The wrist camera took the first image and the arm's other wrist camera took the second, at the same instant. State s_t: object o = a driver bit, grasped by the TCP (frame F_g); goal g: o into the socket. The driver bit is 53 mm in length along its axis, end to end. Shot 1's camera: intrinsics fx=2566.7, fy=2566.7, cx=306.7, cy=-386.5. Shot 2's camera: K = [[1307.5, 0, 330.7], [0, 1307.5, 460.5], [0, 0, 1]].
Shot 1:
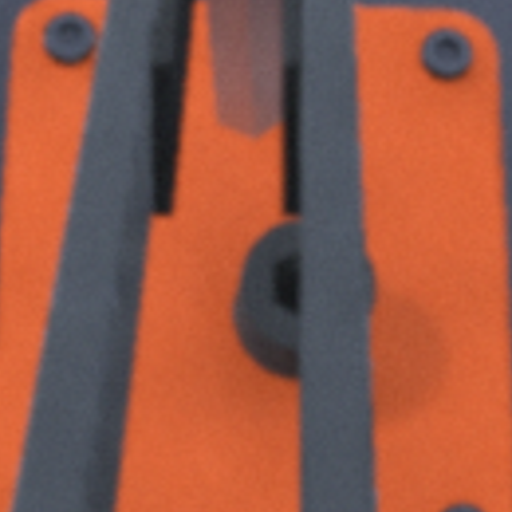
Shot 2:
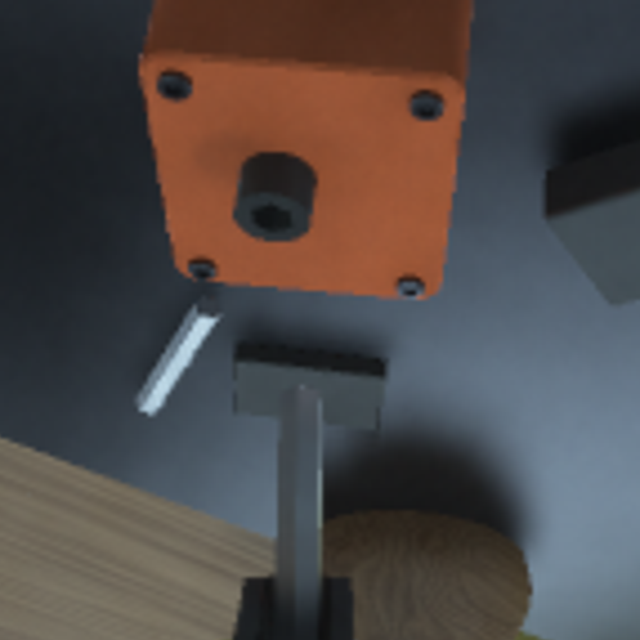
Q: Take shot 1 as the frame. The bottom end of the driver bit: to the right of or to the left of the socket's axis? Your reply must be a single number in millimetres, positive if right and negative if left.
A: -8.9

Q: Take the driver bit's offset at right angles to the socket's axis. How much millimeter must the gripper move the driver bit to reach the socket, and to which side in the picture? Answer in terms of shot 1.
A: 8.9 mm to the right
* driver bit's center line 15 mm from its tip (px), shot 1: (247, 33)

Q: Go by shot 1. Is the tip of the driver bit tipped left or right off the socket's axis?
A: right

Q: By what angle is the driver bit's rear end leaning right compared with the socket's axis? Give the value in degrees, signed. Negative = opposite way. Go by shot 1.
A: -5.2
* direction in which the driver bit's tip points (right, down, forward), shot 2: [0.00, -0.87, 0.50]
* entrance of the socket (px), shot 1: (308, 283)
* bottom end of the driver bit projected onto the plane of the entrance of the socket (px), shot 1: (223, 225)
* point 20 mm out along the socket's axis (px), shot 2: (255, 323)
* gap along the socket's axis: 28.8 mm
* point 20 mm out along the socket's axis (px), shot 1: (334, 204)
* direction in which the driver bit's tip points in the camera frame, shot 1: [0.00, 0.51, 0.86]
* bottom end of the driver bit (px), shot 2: (300, 395)
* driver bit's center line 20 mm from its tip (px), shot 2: (299, 511)
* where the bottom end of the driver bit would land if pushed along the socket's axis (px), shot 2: (321, 242)
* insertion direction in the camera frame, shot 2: [0.11, -0.89, 0.45]
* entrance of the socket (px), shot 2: (272, 218)
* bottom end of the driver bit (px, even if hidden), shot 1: (251, 101)

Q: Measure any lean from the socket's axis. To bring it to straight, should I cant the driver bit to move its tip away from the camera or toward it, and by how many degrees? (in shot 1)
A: Tip toward the camera, 4.3°

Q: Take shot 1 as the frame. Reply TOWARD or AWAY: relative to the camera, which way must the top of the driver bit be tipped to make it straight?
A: AWAY

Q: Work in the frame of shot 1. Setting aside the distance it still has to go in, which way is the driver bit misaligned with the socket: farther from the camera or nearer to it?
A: Farther

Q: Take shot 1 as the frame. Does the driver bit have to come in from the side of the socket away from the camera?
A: Yes

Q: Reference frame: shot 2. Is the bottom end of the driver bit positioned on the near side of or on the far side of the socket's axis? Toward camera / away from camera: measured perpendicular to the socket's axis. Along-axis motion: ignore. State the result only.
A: far side
